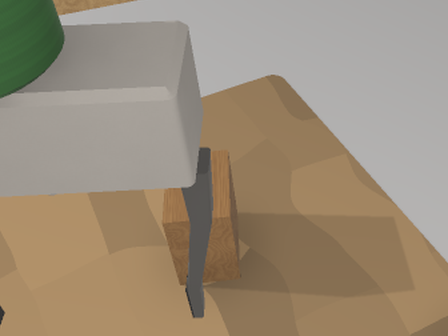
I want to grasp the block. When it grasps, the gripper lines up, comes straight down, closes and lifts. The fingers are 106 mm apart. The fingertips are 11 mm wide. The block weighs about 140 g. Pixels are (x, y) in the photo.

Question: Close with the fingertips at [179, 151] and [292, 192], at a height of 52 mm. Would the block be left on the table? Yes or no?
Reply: Yes
